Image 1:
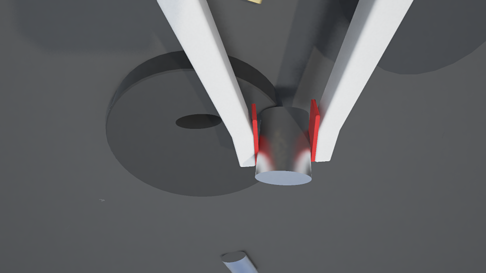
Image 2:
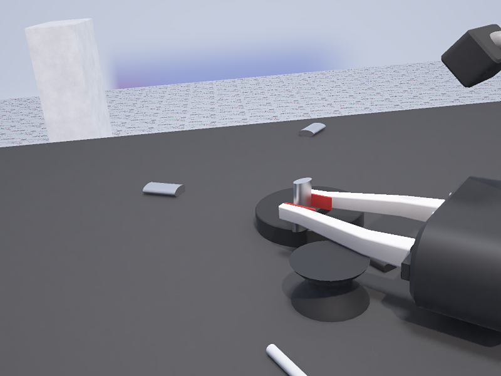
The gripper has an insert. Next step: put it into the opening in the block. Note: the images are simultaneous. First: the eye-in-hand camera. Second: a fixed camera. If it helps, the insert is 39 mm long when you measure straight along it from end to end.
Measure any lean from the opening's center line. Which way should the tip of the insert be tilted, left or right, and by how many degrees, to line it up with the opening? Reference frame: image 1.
Left, 8 degrees
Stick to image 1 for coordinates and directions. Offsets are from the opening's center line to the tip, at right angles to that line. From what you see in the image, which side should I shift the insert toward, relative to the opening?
The left
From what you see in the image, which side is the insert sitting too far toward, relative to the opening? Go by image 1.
The right
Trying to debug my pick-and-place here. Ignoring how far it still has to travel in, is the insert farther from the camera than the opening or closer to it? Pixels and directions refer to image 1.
Closer
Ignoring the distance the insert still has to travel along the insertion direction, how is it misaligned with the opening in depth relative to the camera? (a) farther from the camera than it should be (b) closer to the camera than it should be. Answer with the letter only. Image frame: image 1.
b
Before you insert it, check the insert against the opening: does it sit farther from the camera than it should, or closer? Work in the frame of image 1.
Closer
